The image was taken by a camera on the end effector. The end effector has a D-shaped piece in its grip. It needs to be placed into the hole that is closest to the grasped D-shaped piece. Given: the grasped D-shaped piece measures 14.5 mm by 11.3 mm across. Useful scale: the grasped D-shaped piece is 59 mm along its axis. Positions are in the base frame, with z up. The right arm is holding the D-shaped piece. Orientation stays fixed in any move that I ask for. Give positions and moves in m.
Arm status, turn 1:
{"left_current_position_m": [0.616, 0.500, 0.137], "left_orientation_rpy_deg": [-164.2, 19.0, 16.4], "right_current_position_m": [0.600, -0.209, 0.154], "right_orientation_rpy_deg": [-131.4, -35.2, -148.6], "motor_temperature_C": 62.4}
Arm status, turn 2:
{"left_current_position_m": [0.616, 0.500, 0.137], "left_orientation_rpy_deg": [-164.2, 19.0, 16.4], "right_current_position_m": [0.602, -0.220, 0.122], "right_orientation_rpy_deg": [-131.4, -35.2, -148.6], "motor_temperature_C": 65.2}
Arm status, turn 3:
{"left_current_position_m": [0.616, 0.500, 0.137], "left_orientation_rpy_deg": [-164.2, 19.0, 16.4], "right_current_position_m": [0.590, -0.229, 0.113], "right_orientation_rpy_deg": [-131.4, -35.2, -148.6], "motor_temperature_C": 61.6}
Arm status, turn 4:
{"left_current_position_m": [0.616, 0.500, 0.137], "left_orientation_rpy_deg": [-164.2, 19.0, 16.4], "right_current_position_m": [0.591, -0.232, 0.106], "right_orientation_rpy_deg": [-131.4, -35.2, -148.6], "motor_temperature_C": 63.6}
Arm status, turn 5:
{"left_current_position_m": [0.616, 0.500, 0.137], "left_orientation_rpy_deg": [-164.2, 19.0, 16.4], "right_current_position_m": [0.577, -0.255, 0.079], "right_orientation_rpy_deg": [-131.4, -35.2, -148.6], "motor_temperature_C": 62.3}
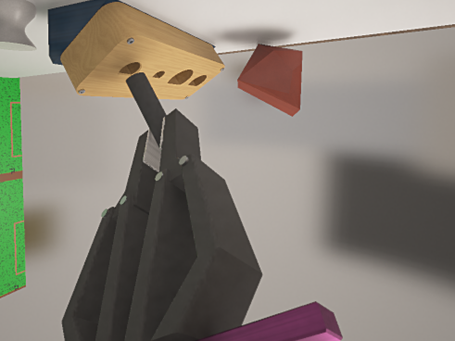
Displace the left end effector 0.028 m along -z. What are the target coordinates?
[0.616, 0.500, 0.109]
